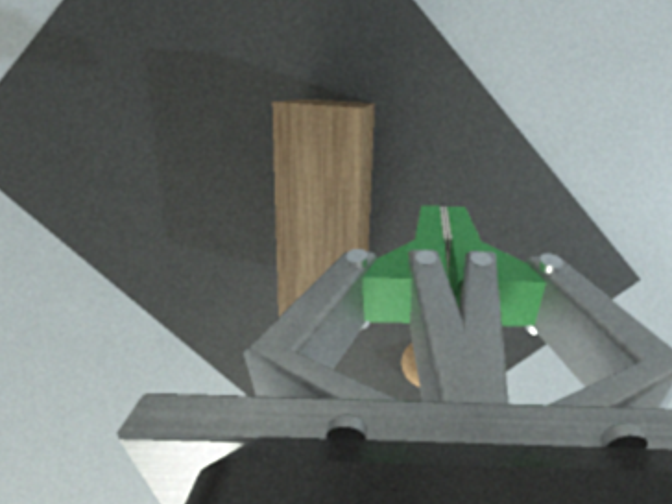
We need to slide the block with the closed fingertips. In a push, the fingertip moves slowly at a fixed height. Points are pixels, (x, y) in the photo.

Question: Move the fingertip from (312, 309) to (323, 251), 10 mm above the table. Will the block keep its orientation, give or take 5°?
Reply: Yes
